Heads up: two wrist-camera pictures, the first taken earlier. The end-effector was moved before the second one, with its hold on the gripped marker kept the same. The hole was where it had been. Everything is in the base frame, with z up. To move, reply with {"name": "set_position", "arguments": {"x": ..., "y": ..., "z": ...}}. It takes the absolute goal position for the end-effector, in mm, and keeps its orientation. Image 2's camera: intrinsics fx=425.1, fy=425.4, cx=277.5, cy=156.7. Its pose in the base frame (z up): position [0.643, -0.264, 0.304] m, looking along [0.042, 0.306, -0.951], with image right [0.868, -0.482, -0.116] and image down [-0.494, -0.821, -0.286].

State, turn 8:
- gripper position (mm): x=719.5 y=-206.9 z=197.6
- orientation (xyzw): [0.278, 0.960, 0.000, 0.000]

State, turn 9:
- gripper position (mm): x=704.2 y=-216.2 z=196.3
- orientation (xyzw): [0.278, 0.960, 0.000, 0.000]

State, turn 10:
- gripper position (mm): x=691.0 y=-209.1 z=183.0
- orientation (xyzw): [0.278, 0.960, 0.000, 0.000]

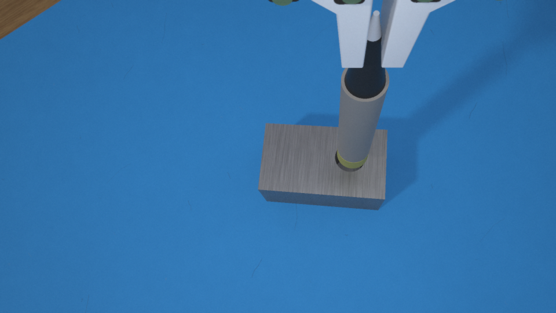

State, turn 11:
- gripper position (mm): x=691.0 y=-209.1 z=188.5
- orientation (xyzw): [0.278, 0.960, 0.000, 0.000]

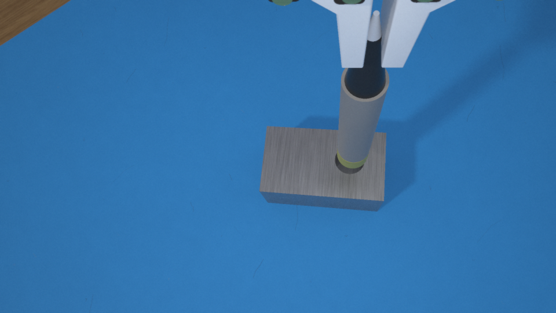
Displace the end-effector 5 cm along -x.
{"name": "set_position", "arguments": {"x": 641.0, "y": -209.1, "z": 188.5}}
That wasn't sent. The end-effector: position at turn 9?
x=704.2 y=-216.2 z=196.3
